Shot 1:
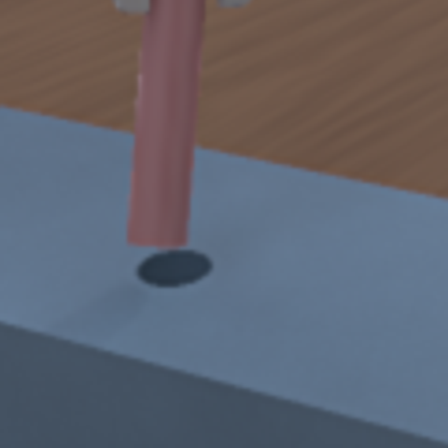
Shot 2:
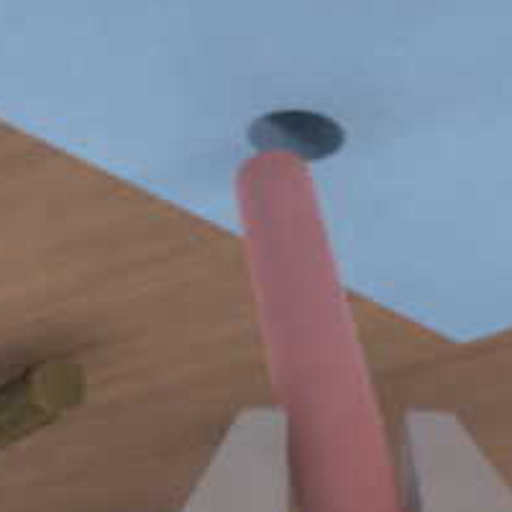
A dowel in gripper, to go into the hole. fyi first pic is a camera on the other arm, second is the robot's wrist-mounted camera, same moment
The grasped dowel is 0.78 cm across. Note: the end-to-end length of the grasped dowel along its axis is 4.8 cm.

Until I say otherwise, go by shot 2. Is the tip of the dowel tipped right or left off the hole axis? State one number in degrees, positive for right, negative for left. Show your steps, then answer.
Tip at (272, 180)
30 mm back along its center line: (329, 418)
If it were straight, that would be at (255, 485)
The difference has a component of 68.7 px right
At about 12.12 px/mm, that's 68.7 / 12.12 = 5.7 mm
Its rear end leans asin(5.7 / 30) = 11° that way, so its tip points left
So: -11
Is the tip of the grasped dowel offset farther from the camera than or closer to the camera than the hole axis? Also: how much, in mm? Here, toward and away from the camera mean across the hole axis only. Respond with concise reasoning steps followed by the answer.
Shot 2: tip at (272, 180), hole at (295, 136)
Shot 1: tip at (156, 243), hole at (174, 268)
Let g be the gap along the axis, d the offset away from shot 2's camera, and s the offset to the right in shot 2
s ≈ -2.1 mm
In shot 2 it looks 4.4 mm out along the axis: 0.85 g + 0.53 d + 0.01 s = 4.4
In shot 1 it looks 3.3 mm out along the axis: 0.87 g - 0.48 d + 0.06 s = 3.3
Solving: g = 4.5 mm, d = 1.1 mm
So: farther, 1.1 mm
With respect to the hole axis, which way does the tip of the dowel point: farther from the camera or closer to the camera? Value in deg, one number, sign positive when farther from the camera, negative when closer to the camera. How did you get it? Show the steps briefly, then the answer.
If it were straight, the dowel would be seen about 60° from end-on
It's seen about 40° from end-on
Its rear end leans 60 - 40 = 20° closer to the camera, so its tip points farther from the camera
So: 20
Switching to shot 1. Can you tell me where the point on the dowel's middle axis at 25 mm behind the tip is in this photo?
(171, 51)
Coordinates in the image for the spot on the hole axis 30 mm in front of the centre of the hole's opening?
(158, 56)
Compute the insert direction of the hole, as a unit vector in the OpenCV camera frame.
[-0.02, 0.93, 0.37]
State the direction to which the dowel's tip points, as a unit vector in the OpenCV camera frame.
[-0.07, 1.00, -0.03]
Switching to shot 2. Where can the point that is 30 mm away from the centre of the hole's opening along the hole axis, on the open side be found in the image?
(282, 429)
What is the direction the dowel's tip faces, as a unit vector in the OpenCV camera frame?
[-0.16, -0.56, 0.81]
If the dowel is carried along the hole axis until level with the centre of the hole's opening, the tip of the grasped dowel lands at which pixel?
(274, 141)
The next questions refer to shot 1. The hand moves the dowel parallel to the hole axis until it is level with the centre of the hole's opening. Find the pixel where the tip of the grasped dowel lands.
(159, 274)
